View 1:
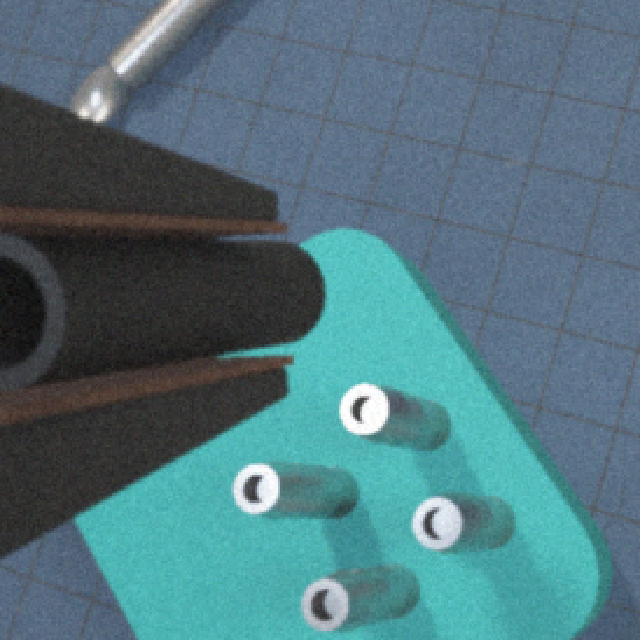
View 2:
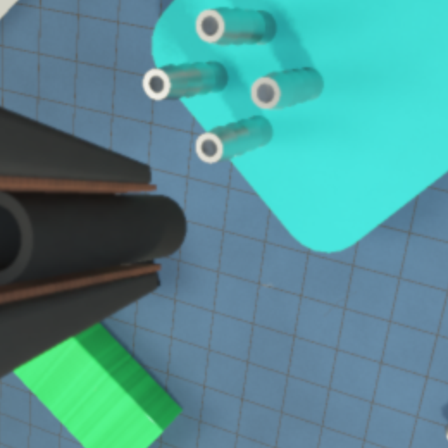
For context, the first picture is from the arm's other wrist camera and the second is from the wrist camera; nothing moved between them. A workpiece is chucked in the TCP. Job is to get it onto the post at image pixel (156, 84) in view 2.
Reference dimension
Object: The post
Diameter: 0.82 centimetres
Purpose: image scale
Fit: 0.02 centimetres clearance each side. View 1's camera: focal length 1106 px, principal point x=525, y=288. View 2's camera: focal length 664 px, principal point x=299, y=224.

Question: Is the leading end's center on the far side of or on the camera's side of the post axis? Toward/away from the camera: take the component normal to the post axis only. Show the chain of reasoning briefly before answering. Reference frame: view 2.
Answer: View 2: leading end at x=158, y=226, post at x=156, y=84
View 1: leading end at x=279, y=292, post at x=437, y=523
Let g be the gap along the axis, d the offset away from view 2's camera, and s the offset downward in view 2
s ≈ 27.1 mm
In view 2 it looks 4.0 mm out along the axis: 0.52 g + 0.84 d - 0.15 s = 4.0
In view 1 it looks 17.4 mm out along the axis: 0.28 g - 0.95 d + 0.14 s = 17.4
Solving: g = 26.2 mm, d = -6.6 mm
Answer: camera's side
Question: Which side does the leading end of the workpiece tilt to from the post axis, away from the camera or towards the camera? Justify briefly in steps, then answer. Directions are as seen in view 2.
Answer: If it were straight, the workpiece would be seen about 35° from end-on
It's seen about 28° from end-on
Its tail end leans 35 - 28 = 7° towards the camera, so its leading end points away from the camera
Answer: away
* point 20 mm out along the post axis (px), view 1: x=386, y=524
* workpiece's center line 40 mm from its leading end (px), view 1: x=28, y=310
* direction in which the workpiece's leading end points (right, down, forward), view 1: [0.27, -0.03, 0.96]
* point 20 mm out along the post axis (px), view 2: x=102, y=91
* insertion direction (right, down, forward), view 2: [0.32, -0.26, 0.91]
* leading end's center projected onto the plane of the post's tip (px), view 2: x=219, y=195
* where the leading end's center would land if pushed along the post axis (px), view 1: x=360, y=330
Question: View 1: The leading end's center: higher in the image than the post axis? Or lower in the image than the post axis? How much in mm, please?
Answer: higher, 22.0 mm
